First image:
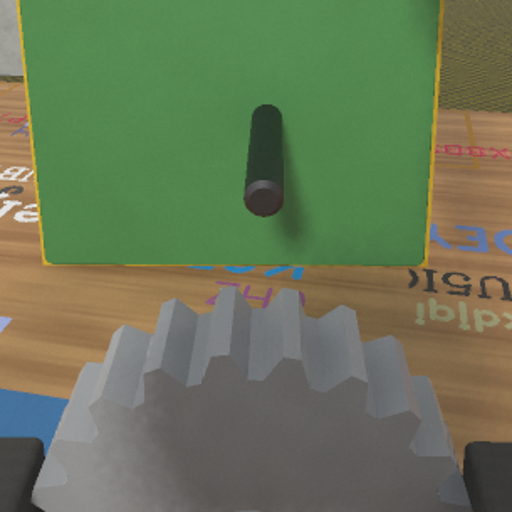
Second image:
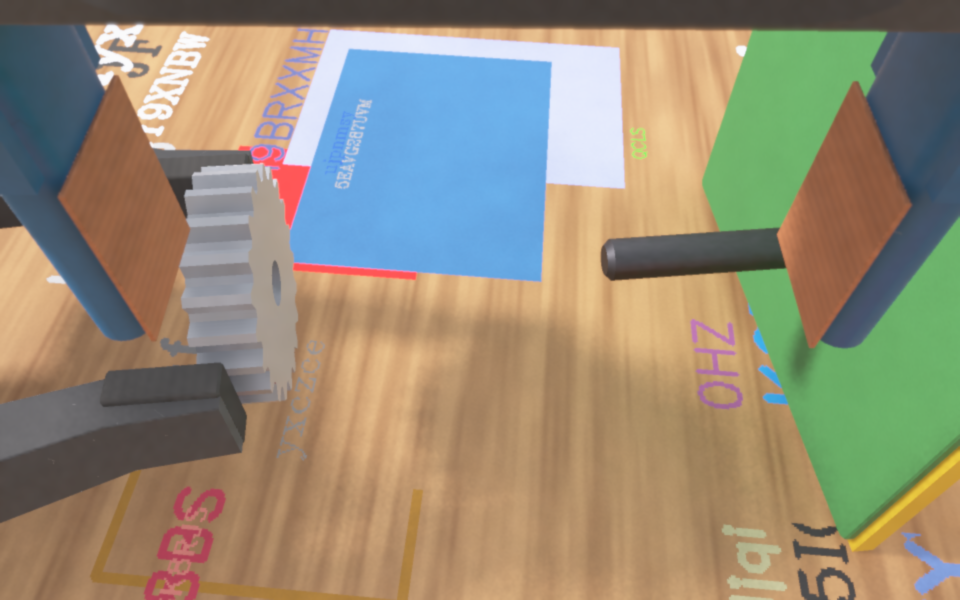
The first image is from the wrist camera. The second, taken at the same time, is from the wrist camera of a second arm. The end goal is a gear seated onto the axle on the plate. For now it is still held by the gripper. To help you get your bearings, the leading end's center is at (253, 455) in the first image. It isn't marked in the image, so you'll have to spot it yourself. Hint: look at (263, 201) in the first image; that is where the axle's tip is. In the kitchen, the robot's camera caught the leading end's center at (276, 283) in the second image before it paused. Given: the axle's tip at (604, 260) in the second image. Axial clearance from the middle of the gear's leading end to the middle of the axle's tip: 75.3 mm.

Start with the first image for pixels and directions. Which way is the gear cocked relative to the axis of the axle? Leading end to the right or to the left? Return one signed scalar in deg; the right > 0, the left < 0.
0
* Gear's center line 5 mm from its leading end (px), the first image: (252, 486)
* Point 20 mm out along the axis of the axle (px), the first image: (262, 244)
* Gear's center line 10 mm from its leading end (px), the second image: (231, 286)
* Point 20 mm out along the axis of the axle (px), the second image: (519, 266)
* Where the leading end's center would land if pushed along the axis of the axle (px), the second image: (604, 260)
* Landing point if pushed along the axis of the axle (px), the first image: (263, 201)
